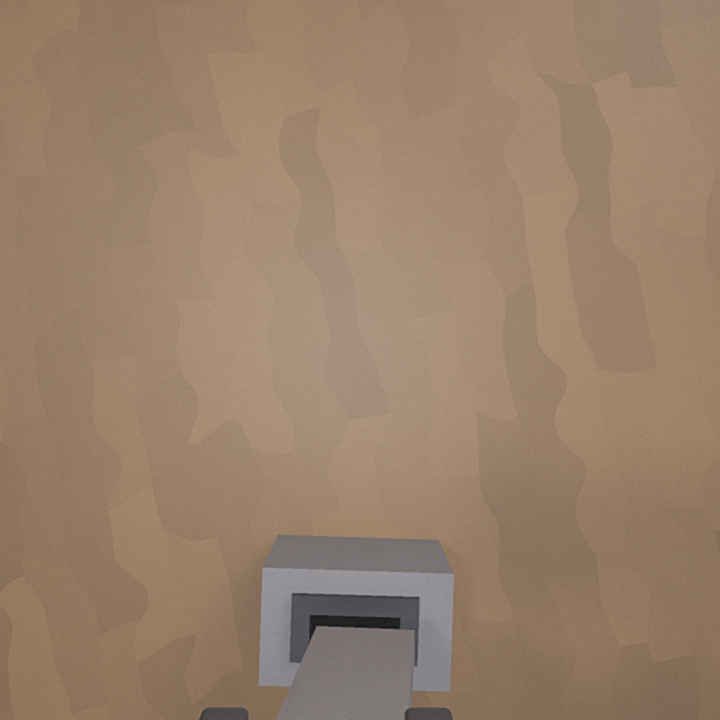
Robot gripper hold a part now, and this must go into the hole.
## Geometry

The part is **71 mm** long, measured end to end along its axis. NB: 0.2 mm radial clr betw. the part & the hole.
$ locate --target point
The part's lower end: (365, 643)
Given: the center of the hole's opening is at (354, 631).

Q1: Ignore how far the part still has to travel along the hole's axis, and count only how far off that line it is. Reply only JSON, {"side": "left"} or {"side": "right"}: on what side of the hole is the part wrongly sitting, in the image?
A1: {"side": "right"}
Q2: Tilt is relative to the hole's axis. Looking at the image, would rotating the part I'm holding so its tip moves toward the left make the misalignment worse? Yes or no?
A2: No
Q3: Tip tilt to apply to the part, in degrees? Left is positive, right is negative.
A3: +6.2°
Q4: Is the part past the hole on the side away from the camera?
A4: No
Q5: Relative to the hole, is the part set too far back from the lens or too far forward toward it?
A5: Too far forward toward the lens, 2.9 mm.
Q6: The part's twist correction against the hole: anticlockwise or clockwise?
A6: The twist correction is clockwise.
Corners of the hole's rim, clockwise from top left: (309, 614), (400, 617), (399, 647), (308, 644)
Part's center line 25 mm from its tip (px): (351, 701)
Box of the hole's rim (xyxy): [308, 614, 400, 647]
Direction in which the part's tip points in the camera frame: [0.10, -0.01, 0.99]
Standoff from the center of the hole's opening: 14.6 mm
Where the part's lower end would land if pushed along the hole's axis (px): (364, 617)
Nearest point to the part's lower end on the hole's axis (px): (354, 657)
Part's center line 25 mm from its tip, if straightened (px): (367, 700)
